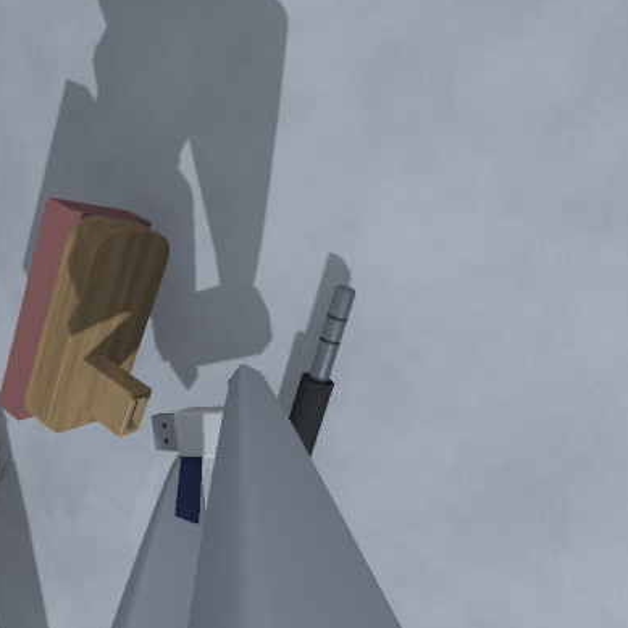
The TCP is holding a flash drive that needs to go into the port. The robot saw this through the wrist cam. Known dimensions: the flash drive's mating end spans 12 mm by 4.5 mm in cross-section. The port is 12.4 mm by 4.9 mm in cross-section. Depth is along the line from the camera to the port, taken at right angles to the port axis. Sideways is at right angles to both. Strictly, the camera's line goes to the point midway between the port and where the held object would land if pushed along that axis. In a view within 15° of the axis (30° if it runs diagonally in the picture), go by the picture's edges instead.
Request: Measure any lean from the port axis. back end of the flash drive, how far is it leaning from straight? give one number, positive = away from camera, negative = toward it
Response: -23°
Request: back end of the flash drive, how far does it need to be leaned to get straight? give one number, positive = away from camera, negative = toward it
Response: +23°
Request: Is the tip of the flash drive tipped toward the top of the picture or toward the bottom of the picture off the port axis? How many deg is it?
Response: 26° down
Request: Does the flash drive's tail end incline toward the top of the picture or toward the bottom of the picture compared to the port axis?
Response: up
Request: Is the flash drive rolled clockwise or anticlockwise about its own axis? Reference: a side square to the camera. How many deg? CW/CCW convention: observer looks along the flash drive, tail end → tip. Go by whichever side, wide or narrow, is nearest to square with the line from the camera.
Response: 14° anticlockwise
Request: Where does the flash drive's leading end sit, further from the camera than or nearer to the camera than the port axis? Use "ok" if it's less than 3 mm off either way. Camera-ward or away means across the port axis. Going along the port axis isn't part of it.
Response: further
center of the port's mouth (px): (136, 413)
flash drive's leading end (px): (157, 431)
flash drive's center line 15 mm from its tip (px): (191, 431)
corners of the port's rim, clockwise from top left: (136, 399), (146, 396), (135, 426), (126, 430)
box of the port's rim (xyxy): [126, 396, 146, 430]
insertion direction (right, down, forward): [-0.79, -0.46, 0.40]
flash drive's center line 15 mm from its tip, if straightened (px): (190, 455)
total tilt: 34°
